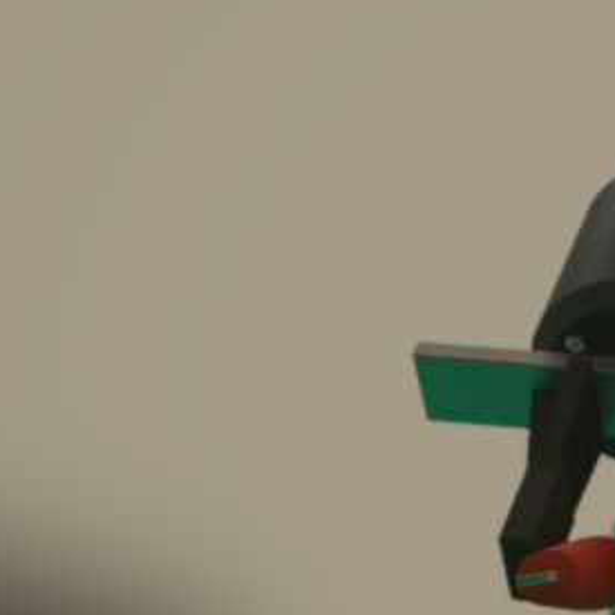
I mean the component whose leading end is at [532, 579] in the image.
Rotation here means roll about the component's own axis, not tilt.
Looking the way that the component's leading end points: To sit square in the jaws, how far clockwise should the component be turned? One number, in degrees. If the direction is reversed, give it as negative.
-15
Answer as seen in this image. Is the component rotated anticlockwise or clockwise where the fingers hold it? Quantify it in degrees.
anticlockwise, 15°
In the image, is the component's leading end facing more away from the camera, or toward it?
toward
